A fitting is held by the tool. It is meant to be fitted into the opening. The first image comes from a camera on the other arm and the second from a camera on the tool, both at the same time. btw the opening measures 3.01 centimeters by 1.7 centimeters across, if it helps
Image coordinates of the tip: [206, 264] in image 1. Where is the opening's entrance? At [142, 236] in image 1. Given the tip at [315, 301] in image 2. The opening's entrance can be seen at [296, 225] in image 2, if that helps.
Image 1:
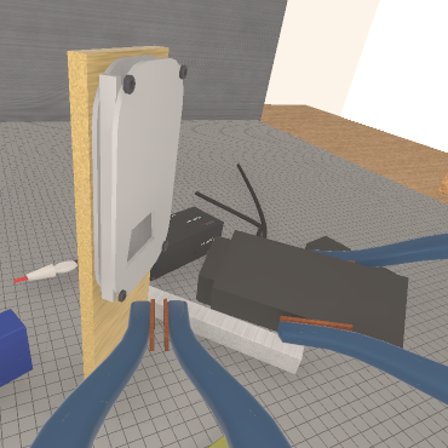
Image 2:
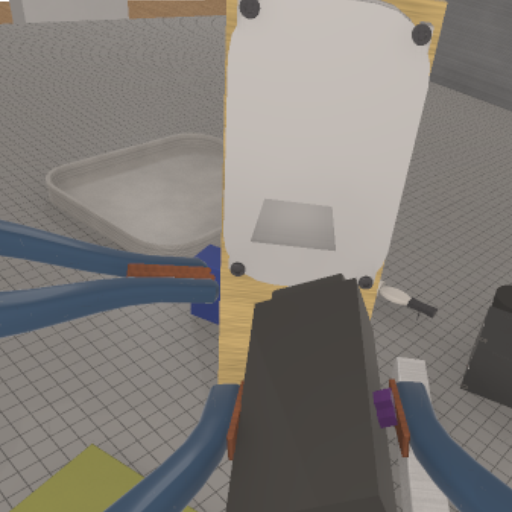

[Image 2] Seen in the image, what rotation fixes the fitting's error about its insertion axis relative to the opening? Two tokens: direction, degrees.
clockwise 25
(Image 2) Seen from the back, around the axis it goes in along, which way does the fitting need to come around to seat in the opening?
Clockwise
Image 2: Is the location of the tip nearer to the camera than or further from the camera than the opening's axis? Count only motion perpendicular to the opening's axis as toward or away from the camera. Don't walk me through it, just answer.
further
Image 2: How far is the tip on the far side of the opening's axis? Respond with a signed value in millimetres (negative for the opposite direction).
+11
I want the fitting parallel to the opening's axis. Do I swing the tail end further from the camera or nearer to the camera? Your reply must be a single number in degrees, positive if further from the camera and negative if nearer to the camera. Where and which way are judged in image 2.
0
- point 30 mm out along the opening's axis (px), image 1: [207, 255]
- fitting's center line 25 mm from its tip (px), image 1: [261, 281]
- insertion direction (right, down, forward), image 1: [-0.92, -0.29, 0.27]
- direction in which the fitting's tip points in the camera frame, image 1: [-0.92, -0.29, 0.27]
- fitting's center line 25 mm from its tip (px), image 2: [315, 356]
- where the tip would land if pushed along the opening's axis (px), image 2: [315, 252]
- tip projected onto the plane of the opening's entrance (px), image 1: [148, 246]
